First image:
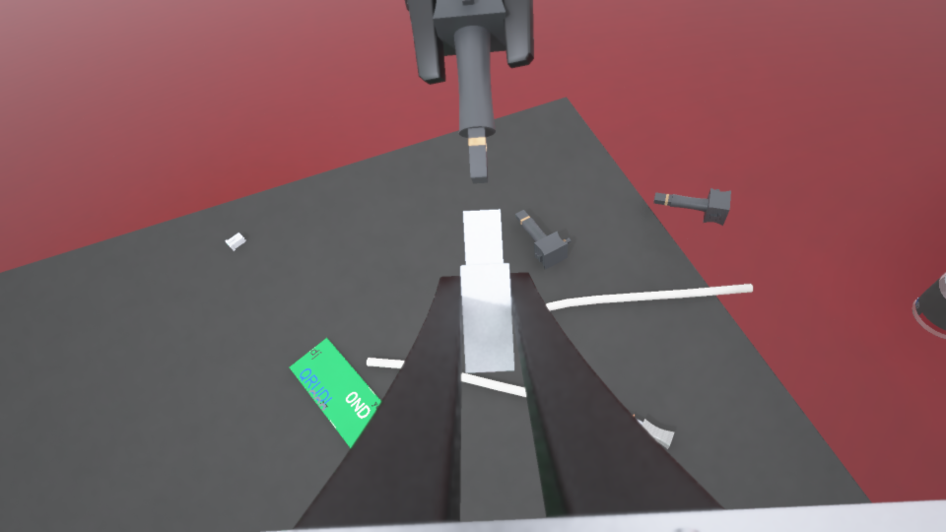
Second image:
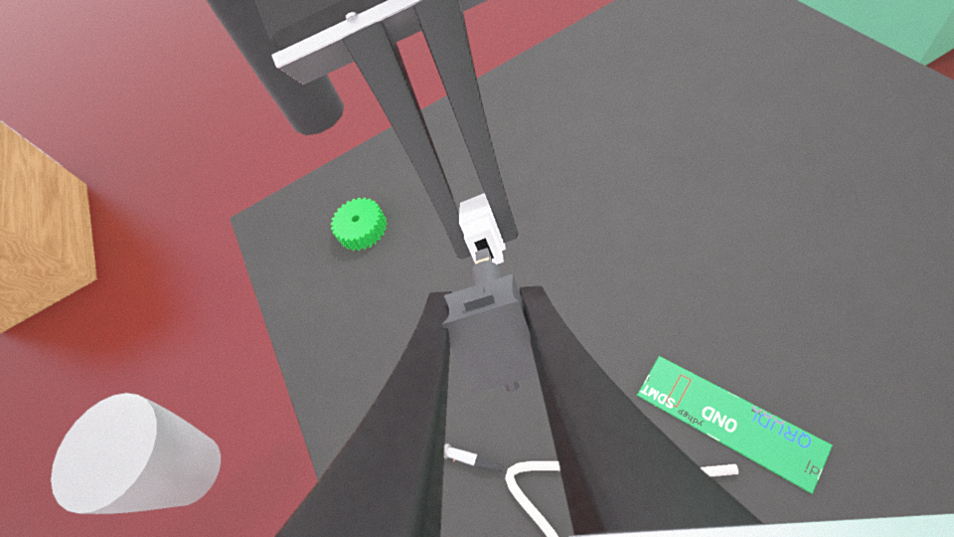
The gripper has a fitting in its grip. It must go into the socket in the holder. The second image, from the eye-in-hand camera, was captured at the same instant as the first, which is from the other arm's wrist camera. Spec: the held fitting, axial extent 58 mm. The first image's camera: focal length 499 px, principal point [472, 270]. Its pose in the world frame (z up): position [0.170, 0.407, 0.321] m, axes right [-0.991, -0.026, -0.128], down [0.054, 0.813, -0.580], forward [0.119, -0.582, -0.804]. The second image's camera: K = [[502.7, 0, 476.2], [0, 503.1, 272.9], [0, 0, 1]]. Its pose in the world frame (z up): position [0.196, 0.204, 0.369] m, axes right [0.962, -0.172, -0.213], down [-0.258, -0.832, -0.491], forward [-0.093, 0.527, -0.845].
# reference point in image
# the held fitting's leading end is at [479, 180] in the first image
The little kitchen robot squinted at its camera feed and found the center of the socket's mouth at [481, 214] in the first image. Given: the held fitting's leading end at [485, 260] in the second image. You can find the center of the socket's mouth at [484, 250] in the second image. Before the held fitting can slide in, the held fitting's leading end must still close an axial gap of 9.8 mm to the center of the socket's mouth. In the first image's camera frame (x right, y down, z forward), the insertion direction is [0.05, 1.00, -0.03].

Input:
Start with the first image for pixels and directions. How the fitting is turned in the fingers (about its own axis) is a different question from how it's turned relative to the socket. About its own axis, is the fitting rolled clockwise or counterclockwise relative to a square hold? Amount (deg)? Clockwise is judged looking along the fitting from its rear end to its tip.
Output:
15° counterclockwise

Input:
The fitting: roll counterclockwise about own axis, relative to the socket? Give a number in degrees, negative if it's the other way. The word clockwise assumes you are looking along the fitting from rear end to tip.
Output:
-4

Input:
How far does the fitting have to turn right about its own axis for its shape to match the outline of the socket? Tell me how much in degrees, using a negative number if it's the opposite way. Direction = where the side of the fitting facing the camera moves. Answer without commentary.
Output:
4
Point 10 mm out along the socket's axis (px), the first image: [479, 179]
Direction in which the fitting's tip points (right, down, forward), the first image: [0.05, 1.00, -0.03]
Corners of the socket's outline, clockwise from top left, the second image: [473, 242], [485, 237], [494, 258], [482, 262]
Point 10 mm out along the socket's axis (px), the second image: [485, 260]
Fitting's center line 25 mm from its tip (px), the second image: [488, 291]
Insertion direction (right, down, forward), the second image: [-0.02, -0.41, 0.91]
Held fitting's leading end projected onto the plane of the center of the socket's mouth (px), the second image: [484, 250]
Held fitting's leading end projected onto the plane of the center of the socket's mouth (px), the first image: [481, 214]
